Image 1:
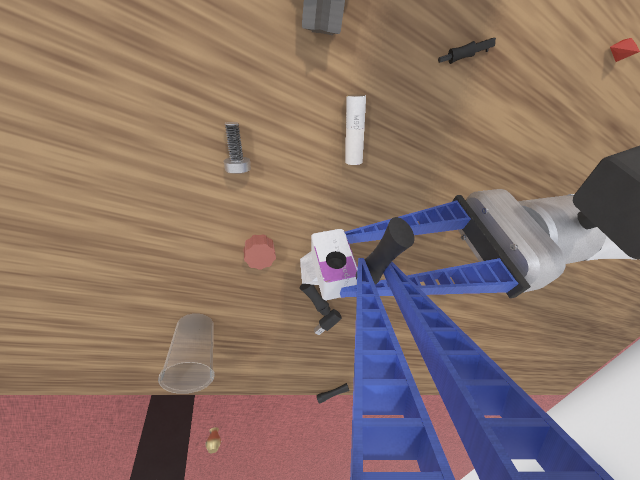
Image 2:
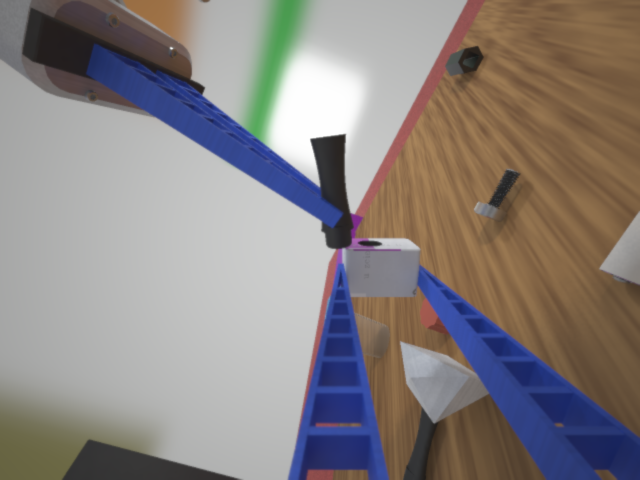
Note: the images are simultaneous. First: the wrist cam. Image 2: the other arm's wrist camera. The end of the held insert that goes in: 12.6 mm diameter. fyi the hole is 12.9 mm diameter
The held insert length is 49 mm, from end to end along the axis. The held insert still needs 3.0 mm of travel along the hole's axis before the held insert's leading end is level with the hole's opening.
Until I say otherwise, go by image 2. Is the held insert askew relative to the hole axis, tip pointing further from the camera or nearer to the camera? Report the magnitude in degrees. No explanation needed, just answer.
9° further
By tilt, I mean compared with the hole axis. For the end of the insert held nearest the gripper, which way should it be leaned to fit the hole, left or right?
right
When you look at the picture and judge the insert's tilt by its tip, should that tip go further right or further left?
The tip should go further left.
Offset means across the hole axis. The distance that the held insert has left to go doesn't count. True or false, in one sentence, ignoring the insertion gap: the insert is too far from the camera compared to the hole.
False, it is not too far from the camera.
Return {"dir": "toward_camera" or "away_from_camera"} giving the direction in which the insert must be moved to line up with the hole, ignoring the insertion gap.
{"dir": "away_from_camera"}
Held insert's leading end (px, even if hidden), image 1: [365, 277]
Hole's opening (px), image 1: [336, 259]
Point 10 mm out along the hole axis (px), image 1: [337, 250]
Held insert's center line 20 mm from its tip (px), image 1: [377, 261]
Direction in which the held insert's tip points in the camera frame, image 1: [-0.18, 0.51, 0.84]
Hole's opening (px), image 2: [369, 243]
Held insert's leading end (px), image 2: [339, 244]
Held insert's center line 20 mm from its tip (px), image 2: [334, 203]
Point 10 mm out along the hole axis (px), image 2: [370, 224]
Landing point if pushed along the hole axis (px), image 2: [339, 250]
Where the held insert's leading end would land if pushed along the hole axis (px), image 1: [365, 279]
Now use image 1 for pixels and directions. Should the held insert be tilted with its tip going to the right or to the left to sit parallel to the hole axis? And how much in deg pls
10° right
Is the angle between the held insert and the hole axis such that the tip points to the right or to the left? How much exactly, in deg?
10° left
